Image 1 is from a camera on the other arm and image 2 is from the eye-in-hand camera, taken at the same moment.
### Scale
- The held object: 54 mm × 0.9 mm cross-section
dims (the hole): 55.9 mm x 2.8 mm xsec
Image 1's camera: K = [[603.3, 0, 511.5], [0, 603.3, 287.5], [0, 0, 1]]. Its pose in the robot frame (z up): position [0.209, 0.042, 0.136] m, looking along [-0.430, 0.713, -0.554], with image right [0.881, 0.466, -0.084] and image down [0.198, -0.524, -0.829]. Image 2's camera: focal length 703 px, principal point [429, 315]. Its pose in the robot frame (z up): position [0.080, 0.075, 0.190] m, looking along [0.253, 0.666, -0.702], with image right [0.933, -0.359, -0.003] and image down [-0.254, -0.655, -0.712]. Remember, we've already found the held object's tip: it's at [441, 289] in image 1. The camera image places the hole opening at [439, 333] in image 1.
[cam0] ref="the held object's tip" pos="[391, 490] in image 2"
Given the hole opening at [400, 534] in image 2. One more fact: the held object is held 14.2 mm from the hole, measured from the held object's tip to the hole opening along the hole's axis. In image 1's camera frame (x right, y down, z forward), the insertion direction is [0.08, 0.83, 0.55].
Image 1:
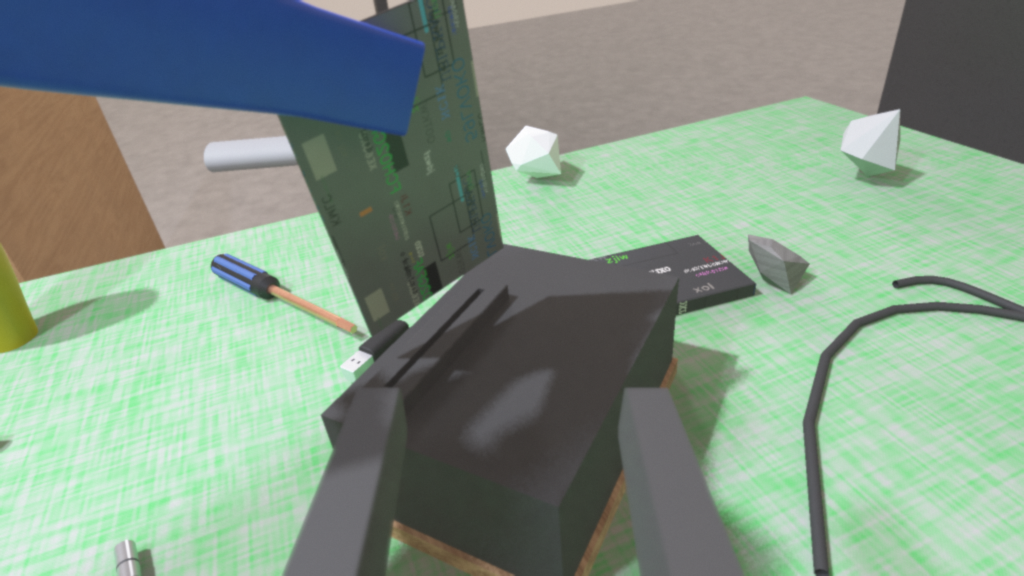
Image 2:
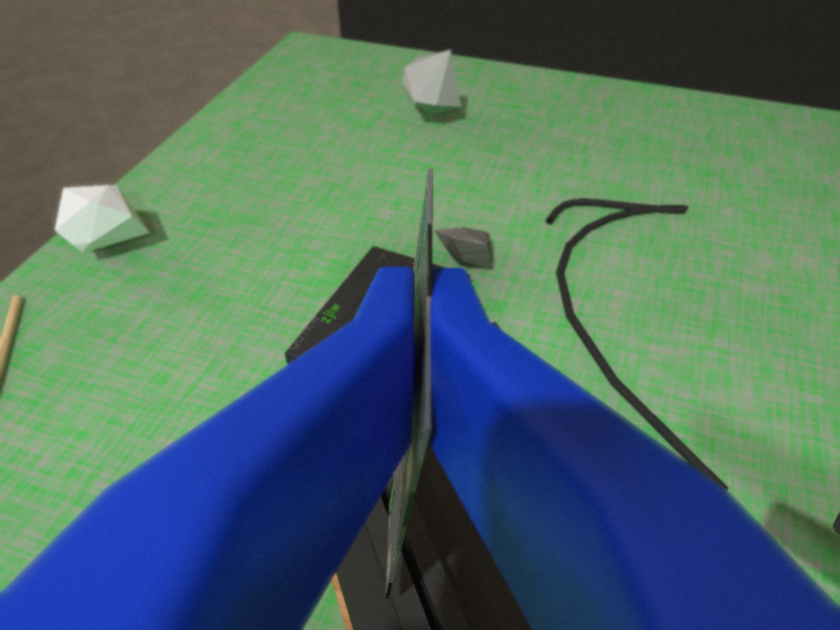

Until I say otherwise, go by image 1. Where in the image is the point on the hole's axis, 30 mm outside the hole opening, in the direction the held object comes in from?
[424, 255]
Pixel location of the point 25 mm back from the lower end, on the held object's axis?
[424, 229]
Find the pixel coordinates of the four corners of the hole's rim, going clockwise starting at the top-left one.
[478, 288], [484, 289], [391, 388], [383, 386]
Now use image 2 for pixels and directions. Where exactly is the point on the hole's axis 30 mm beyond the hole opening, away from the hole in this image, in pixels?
[396, 472]
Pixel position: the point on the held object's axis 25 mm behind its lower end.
[399, 447]
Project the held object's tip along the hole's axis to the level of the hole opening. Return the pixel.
[393, 518]
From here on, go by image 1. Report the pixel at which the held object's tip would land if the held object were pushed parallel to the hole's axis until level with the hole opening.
[447, 324]
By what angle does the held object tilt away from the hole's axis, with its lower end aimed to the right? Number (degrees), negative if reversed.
+4
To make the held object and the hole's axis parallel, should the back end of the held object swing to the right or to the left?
right
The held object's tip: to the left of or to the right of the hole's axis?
right
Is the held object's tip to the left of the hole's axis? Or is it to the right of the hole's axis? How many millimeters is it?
3.2 mm right
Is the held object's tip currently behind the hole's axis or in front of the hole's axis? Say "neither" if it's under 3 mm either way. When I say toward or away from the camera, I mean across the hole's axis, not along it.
behind
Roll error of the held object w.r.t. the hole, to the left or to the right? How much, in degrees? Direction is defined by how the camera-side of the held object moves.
21° left
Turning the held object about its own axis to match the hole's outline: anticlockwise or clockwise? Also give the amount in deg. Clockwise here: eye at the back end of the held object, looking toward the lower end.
21° anticlockwise
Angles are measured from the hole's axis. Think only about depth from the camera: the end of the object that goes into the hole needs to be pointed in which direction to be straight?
Toward the camera
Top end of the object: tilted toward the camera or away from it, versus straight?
Toward
